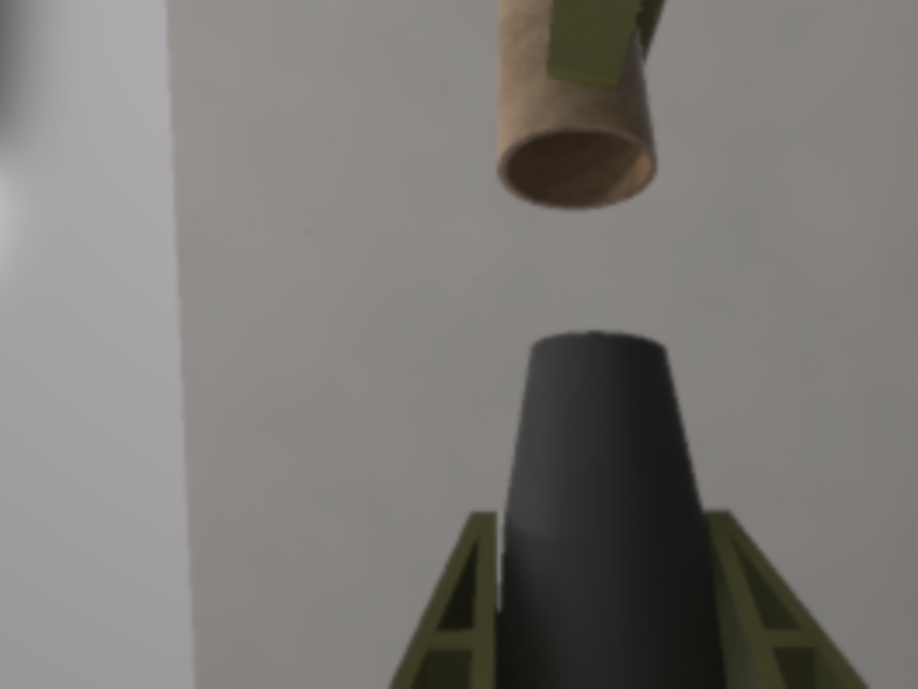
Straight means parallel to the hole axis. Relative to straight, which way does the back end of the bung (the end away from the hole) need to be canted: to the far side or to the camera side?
Camera side

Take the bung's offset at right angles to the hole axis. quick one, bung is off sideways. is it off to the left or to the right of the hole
to the right

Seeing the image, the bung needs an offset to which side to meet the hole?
The left

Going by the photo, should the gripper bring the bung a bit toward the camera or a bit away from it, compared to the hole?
A bit away from the camera, 9 mm.

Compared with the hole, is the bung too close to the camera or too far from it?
Too close

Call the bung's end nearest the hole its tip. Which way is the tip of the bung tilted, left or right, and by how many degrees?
Right, 2.7 degrees

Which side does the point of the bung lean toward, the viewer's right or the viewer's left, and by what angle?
The viewer's right, 2.7°
